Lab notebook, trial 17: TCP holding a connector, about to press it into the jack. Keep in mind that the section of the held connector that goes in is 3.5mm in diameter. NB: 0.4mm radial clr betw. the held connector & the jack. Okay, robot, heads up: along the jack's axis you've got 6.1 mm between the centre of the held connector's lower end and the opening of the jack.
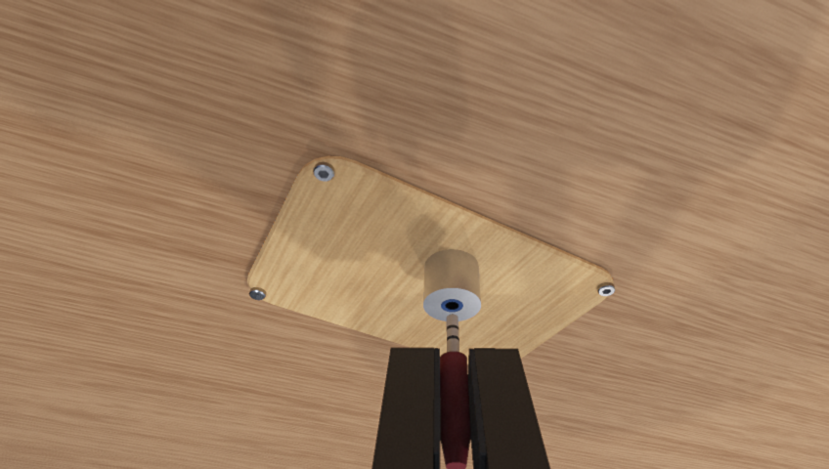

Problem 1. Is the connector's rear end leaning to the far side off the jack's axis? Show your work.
If it were straight, the connector would be seen about 56° from end-on
It's seen about 54° from end-on
Its rear end leans 56 - 54 = 2° to the near side, so its tip points to the far side
=> no
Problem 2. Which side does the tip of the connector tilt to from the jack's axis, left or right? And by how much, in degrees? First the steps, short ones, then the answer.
Tip at (452, 316)
30 mm back along its center line: (454, 415)
If it were straight, that would be at (453, 417)
The difference has a component of 1.0 px right
At about 4.03 px/mm, that's 1.0 / 4.03 = 0.2 mm
Its rear end leans asin(0.2 / 30) = 0° that way
=> 0°
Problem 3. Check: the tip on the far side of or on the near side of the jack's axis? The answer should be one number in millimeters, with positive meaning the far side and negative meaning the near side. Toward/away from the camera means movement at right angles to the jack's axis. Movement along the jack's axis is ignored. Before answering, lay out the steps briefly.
Tip at (452, 316), jack at (452, 305)
Gap along the axis ≈ 6.1 mm
Pushed straight in, it lands at (452, 299)
Its miss has a component of 6.5 px to the near side
Scale that way ≈ 1.96 px/mm
Offset = 6.5 / 1.96 = 3.3 mm
=> -3.3
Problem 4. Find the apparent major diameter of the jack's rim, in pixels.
14
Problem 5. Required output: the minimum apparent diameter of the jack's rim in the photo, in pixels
8
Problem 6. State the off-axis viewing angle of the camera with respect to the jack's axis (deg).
55
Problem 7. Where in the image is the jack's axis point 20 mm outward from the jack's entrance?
(452, 365)
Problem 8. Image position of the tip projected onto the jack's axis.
(452, 322)
